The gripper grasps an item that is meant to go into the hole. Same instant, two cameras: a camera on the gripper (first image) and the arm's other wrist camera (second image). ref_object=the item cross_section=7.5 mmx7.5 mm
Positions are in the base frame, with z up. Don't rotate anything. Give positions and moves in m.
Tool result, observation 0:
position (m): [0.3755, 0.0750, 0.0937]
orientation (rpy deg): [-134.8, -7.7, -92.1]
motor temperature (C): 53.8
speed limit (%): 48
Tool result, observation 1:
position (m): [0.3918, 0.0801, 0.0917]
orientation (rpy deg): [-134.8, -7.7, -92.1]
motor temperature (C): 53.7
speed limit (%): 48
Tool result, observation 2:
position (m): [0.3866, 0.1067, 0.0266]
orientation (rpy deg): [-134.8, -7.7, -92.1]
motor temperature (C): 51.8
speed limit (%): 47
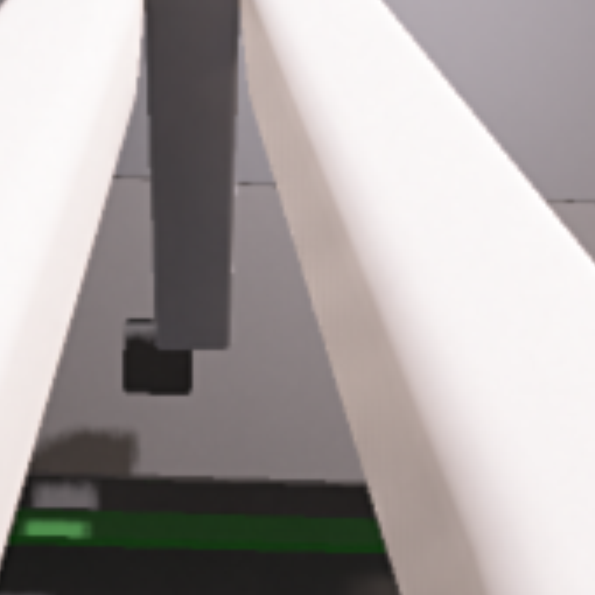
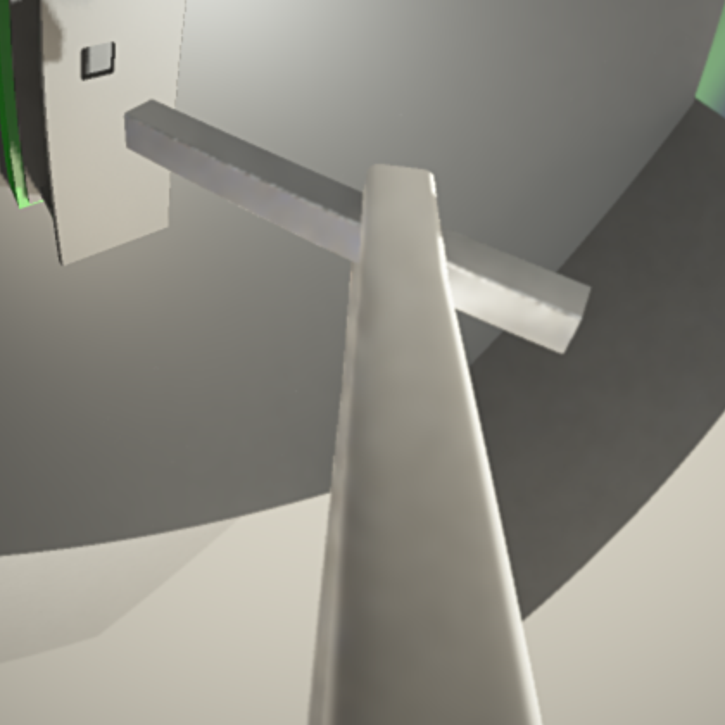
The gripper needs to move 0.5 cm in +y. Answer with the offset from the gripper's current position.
[0.0000, 0.0050, 0.0000]

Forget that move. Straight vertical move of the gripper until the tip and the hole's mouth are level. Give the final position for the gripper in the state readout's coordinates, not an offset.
[0.3866, 0.1067, 0.0058]

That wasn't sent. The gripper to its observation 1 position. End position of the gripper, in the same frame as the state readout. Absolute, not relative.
[0.3918, 0.0801, 0.0917]

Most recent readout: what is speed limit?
47%
